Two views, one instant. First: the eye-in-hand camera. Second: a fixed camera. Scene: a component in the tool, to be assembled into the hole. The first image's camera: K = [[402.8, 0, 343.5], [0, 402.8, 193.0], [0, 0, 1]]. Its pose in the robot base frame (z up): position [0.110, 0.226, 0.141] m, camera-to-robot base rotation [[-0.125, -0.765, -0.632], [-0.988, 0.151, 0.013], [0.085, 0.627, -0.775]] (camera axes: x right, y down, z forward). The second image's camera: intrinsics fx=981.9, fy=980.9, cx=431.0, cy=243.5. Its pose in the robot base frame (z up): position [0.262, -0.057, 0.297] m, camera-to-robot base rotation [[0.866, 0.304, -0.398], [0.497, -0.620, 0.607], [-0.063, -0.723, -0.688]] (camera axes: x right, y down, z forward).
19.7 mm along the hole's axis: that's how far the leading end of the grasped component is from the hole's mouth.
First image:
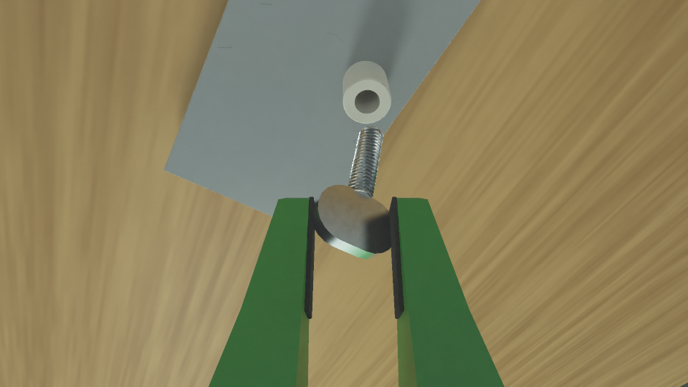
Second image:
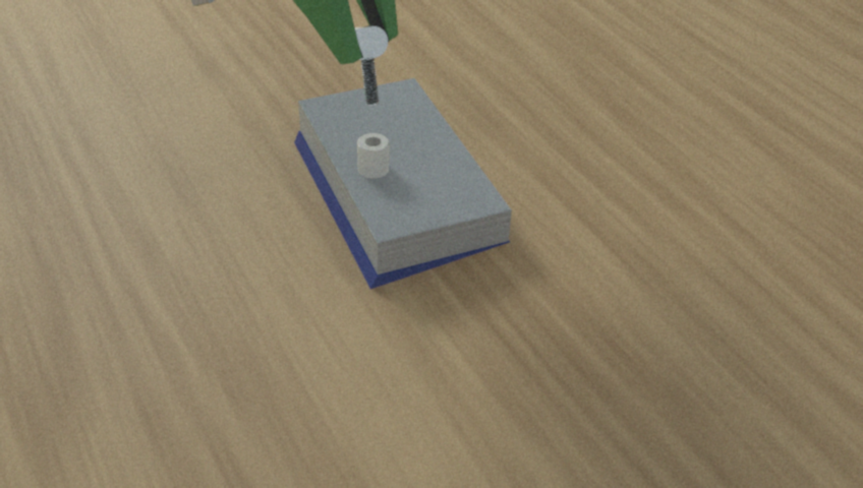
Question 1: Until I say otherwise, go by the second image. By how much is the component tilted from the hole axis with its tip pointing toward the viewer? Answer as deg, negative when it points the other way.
19
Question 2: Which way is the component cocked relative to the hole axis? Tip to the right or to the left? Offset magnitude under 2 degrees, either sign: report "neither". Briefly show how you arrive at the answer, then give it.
Tip at (372, 103)
30 mm back along its center line: (364, 32)
If it were straight, that would be at (371, 40)
The difference has a component of 7.6 px to the left
At about 2.48 px/mm, that's 7.6 / 2.48 = 3.1 mm
Its tail end leans asin(3.1 / 30) = 6° that way, so its tip points to the right
So: Right
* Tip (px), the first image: (371, 134)
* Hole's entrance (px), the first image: (367, 102)
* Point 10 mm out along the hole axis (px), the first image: (368, 117)
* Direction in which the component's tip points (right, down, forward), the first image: [0.18, -0.78, 0.59]
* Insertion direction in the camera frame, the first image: [0.00, -0.59, 0.81]
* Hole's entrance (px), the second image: (373, 141)
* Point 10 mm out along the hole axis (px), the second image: (372, 122)
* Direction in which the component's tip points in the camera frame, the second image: [0.09, 0.92, 0.39]
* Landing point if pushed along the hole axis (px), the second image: (373, 141)
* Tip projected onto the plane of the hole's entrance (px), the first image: (367, 101)
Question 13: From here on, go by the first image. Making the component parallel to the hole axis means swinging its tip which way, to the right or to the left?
Left
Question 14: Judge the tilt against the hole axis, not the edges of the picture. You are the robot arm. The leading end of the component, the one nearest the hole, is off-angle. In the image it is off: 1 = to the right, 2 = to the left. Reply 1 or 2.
1
